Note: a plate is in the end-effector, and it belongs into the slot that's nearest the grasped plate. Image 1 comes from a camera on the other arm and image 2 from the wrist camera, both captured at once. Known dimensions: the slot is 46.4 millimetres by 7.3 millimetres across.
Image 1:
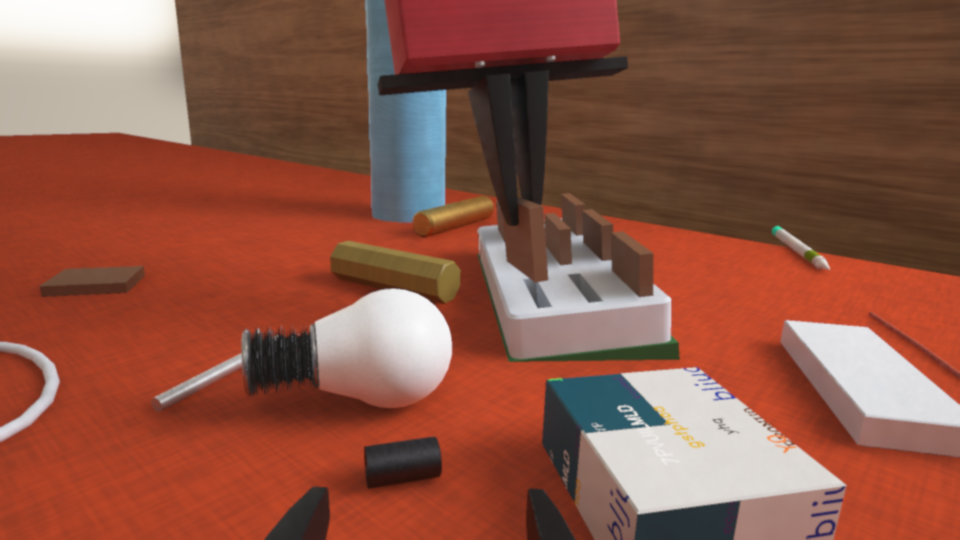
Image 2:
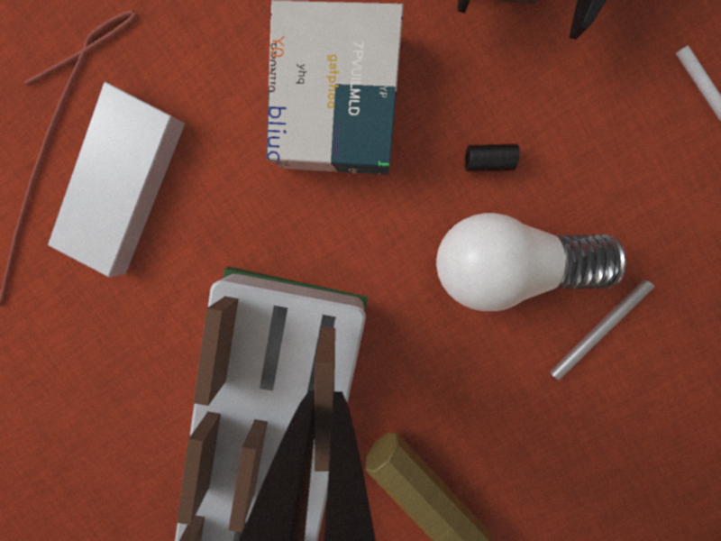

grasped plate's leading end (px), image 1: (526, 270)
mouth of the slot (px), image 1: (536, 292)
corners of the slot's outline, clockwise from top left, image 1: (522, 279), (535, 277), (552, 306), (537, 308)
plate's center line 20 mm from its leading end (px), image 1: (523, 232)
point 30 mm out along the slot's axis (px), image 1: (533, 236)
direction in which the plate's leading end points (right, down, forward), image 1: [0.10, 0.96, 0.26]
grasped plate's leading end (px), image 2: (327, 372)
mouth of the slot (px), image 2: (320, 357)
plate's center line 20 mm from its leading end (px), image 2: (325, 395)
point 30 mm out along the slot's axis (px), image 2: (315, 387)
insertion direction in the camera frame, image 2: [-0.03, -0.16, 0.99]
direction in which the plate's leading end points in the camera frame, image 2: [-0.03, -0.19, 0.98]
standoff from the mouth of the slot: 11.9 mm
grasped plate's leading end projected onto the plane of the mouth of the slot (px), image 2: (329, 361)
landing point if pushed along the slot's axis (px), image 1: (527, 292)

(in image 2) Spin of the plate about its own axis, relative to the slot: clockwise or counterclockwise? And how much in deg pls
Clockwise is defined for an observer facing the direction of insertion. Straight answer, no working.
10° counterclockwise

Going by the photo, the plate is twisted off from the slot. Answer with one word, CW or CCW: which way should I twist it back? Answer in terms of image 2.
CW

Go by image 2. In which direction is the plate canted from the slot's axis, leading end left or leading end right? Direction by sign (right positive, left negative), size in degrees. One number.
-1

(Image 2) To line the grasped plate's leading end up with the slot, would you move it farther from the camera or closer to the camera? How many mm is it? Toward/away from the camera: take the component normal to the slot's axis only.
1.6 mm closer

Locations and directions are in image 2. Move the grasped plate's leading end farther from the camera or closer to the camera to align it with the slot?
closer

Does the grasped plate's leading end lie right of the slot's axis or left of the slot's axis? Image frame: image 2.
right

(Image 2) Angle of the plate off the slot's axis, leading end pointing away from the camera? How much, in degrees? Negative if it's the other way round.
-2

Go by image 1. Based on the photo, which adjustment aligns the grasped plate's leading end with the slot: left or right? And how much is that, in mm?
4.7 mm right

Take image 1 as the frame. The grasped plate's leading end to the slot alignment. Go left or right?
right
